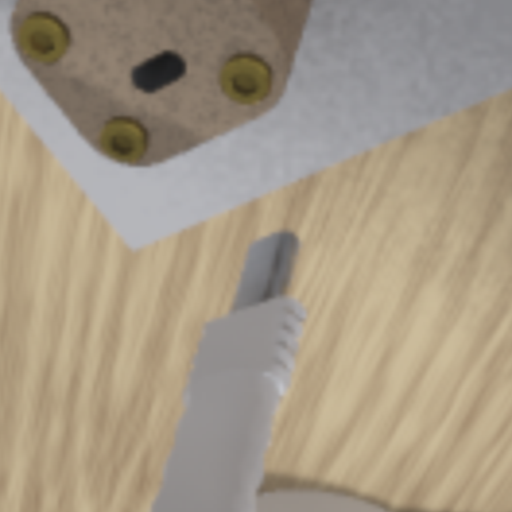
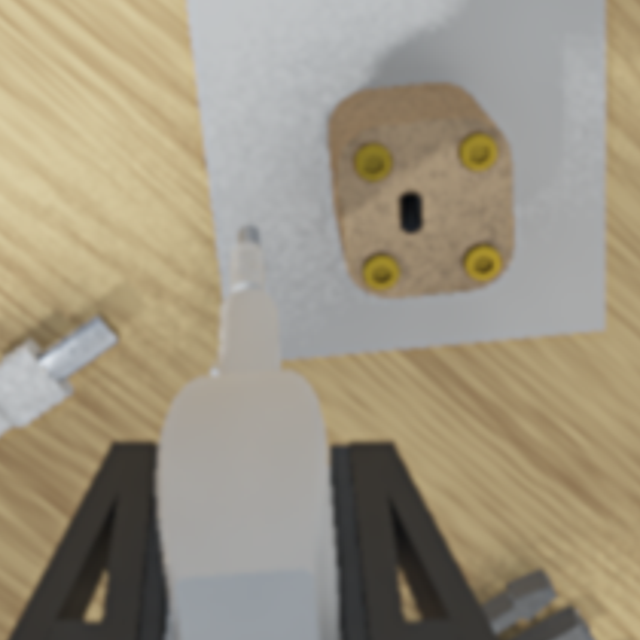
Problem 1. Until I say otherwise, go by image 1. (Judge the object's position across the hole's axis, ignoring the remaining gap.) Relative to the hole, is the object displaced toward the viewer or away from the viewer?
Away from the viewer
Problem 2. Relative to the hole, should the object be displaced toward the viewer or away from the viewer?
Toward the viewer
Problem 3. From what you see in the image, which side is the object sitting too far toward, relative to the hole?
The right
